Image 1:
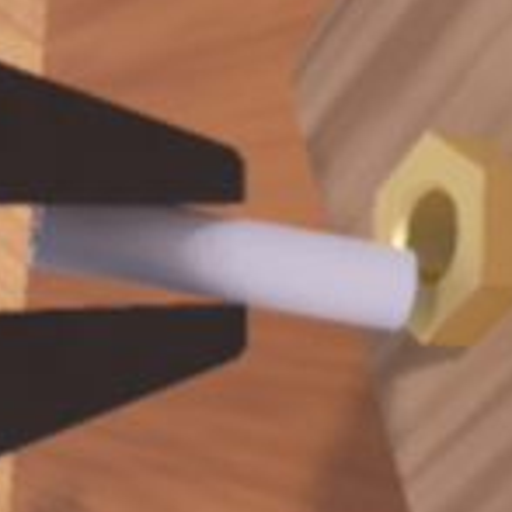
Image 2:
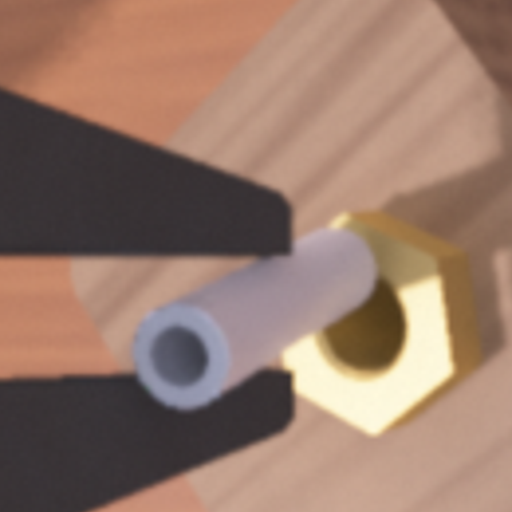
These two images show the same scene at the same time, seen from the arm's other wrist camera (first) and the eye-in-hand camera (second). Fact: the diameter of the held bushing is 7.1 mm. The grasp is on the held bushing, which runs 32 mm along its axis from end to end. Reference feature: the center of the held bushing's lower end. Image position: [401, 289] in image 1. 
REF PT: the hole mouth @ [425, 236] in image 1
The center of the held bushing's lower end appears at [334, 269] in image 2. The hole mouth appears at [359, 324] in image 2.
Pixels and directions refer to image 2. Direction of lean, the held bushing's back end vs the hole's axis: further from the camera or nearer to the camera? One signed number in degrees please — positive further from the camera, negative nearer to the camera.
-14
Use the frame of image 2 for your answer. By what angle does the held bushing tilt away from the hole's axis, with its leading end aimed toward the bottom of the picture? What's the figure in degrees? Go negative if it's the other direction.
-8
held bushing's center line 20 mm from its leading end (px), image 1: [172, 248]
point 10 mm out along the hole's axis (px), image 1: [323, 226]
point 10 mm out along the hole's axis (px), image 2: [289, 339]
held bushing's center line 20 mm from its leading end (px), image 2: [244, 320]
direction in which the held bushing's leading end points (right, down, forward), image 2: [0.45, -0.22, 0.86]
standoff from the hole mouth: 2.3 mm
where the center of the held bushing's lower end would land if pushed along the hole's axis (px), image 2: [349, 267]
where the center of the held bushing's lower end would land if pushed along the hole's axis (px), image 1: [424, 291]
